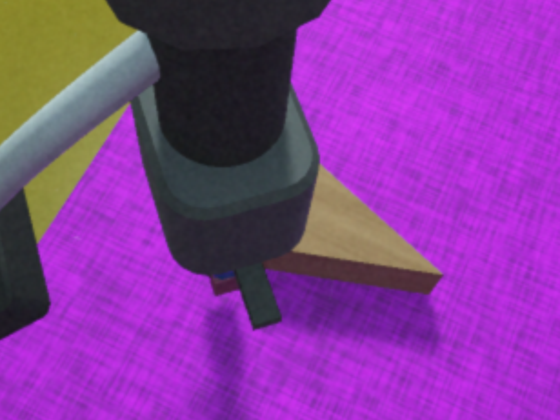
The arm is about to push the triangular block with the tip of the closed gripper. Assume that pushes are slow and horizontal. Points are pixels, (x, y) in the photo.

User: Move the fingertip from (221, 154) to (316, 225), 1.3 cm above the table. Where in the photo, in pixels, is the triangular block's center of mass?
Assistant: (330, 234)

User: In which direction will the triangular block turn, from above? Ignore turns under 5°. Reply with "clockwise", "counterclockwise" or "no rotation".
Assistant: no rotation
